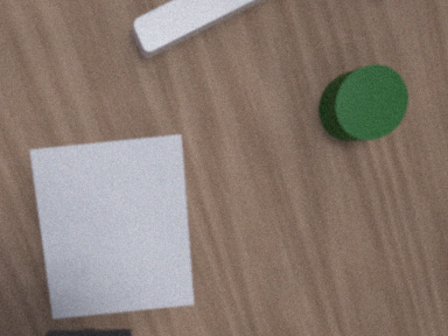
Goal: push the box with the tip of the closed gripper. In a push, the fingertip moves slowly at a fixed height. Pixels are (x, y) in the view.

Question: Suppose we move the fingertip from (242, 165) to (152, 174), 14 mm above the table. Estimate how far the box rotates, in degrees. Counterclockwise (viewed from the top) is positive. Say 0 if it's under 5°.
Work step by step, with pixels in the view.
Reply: In the view, it goes mostly left.
The center of mass is at (114, 226).
The push's line passes above the center of mass.
Pushing left, above the center of mass, turns it counterclockwise.
Answer: 16
